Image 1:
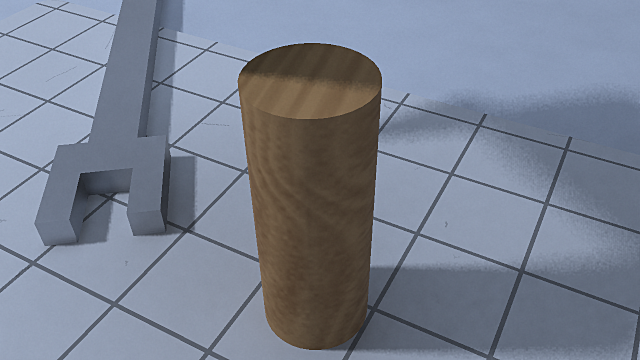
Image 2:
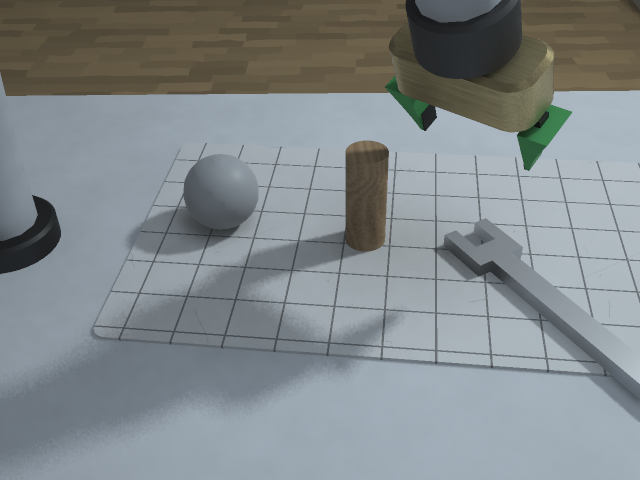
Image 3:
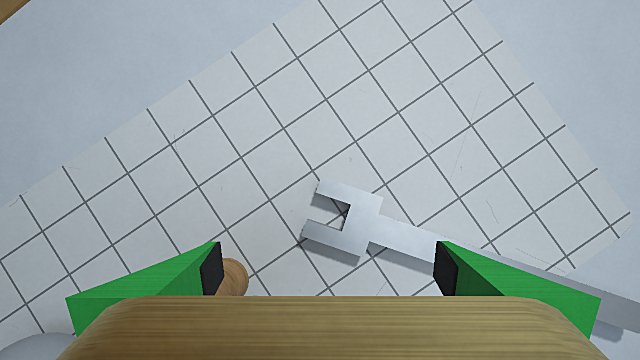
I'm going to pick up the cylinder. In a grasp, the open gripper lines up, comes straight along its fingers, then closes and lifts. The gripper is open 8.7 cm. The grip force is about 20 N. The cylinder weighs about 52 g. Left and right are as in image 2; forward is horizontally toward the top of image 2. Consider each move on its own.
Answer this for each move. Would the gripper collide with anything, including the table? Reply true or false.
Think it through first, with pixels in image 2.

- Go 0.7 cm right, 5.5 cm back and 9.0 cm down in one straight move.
Path of the gripper's tip: [478, 142] to [486, 277]
Height above the table: 11.0 cm to 2.0 cm
Nothing is in the way.
Answer: false

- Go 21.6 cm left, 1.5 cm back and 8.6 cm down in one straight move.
Path of the gripper's tip: [478, 142] to [208, 245]
Height above the table: 11.0 cm to 2.5 cm
After 4.8 cm, a finger hits the cylinder at [369, 152].
Answer: true

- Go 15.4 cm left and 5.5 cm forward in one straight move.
Path of the gripper's tip: [478, 142] to [280, 110]
Height above the table: 11.0 cm to 11.0 cm
Nothing is in the way.
Answer: false

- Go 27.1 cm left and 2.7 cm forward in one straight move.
Path of the gripper's tip: [478, 142] to [134, 130]
Height above the table: 11.0 cm to 11.0 cm
Nothing is in the way.
Answer: false
